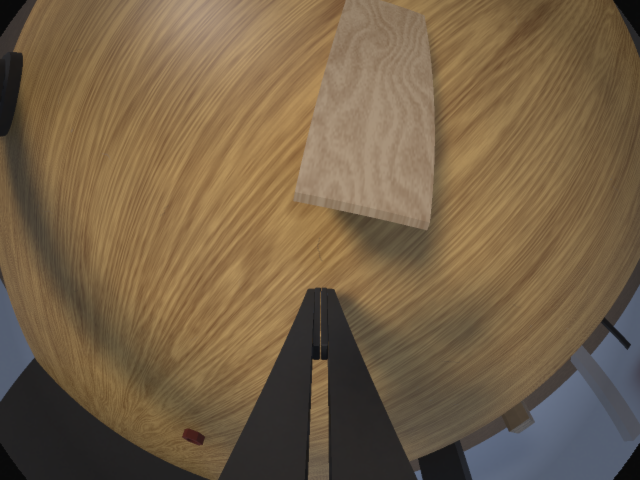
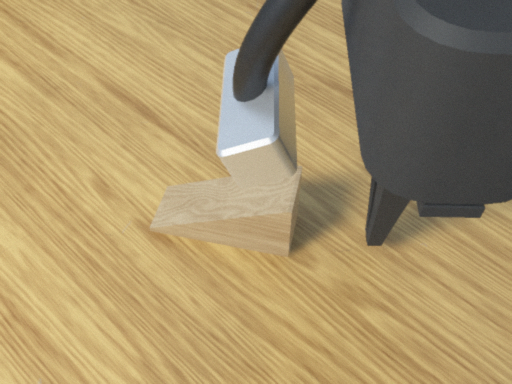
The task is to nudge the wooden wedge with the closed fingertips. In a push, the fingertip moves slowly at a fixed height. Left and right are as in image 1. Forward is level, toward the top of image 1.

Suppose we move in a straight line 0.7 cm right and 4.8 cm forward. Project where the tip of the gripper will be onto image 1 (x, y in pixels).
[342, 174]

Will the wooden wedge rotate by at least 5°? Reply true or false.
false

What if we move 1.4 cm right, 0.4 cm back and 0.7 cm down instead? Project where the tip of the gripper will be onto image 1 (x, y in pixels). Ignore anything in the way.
[351, 292]

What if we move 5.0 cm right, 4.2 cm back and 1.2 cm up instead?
[418, 370]
